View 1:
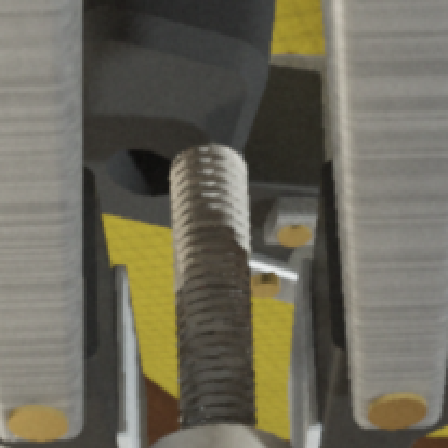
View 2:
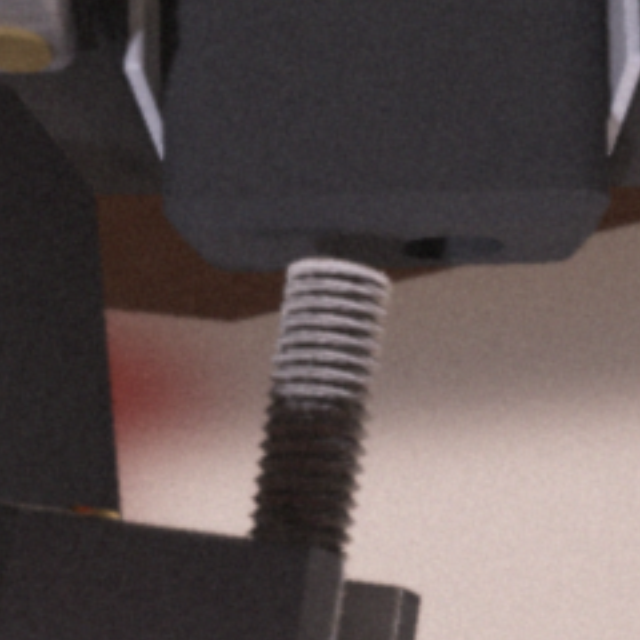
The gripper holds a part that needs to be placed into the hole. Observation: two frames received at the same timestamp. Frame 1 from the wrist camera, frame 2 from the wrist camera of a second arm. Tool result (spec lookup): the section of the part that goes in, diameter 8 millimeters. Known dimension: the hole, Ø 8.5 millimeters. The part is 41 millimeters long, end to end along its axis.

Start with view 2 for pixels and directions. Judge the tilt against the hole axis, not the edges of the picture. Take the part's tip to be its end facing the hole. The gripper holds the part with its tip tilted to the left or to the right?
The tip is tilted to the right.
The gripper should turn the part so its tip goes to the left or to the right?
So the tip goes to the left.
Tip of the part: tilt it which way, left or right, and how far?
9.6° to the left
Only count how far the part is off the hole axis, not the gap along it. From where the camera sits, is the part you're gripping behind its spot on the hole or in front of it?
In front
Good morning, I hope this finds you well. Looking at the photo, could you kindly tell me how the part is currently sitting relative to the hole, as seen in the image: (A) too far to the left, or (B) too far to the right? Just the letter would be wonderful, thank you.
A
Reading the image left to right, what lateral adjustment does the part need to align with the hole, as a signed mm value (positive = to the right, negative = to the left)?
+8.3 mm
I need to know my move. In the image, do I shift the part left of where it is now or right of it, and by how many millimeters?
Right of it, 8.3 mm
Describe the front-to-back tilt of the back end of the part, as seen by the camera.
Leaning toward the camera
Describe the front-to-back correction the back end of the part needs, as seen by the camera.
Leaning away from the camera
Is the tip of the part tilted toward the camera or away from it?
away
